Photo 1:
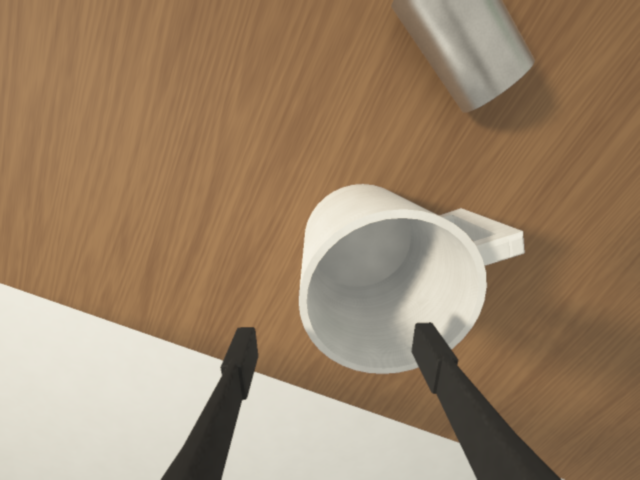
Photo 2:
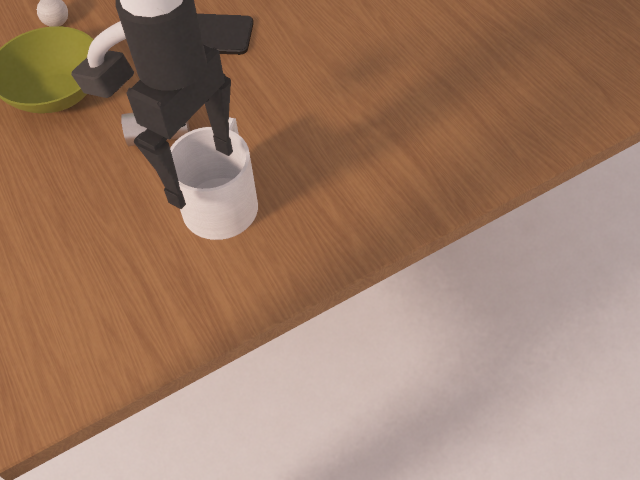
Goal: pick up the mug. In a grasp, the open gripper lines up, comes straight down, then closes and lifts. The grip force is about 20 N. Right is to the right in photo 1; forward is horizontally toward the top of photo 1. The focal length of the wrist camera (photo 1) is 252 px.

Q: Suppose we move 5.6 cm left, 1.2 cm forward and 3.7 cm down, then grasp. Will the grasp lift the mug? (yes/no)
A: no

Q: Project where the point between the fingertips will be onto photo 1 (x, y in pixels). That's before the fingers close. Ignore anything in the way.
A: (231, 278)

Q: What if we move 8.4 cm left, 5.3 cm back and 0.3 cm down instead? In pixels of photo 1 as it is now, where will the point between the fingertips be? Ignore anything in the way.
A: (169, 423)

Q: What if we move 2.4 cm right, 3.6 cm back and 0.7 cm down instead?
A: (378, 386)

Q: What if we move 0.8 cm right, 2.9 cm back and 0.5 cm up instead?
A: (352, 397)

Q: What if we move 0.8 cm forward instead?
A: (335, 325)

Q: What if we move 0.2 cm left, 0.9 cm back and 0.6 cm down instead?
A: (330, 347)

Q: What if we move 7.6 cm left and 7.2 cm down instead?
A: (219, 270)

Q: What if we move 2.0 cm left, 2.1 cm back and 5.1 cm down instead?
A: (297, 312)

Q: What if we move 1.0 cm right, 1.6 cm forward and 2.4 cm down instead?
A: (352, 281)
